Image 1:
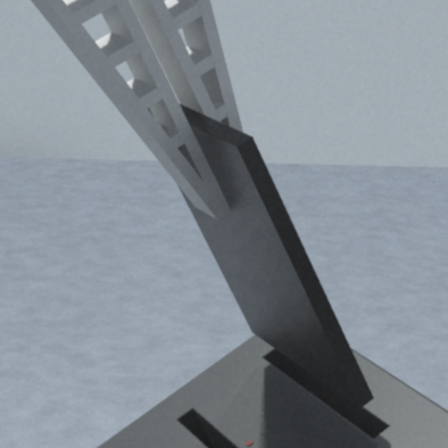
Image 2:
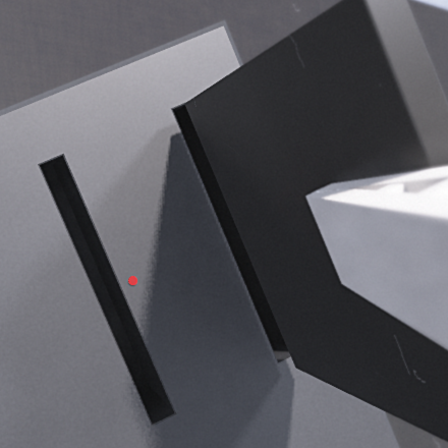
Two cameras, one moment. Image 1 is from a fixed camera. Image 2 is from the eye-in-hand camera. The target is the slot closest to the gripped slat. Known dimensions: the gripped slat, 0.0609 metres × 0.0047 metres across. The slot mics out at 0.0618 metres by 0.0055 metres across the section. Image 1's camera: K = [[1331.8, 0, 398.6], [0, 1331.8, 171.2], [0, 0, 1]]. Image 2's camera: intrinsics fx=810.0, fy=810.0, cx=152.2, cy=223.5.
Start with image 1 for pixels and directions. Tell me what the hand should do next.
It's lined up and straight, so push it straight in.
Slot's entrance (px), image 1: (322, 389)
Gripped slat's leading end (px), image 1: (309, 363)
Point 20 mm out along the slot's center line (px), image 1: (296, 336)
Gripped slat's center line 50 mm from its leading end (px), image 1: (240, 222)
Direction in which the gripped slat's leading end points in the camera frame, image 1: [0.33, 0.82, 0.47]
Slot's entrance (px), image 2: (237, 233)
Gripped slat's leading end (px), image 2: (250, 232)
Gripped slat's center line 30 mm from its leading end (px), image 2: (302, 234)
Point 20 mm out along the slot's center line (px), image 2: (266, 235)
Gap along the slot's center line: 9.6 mm
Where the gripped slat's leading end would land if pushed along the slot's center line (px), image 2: (237, 232)
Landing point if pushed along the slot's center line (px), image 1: (321, 388)
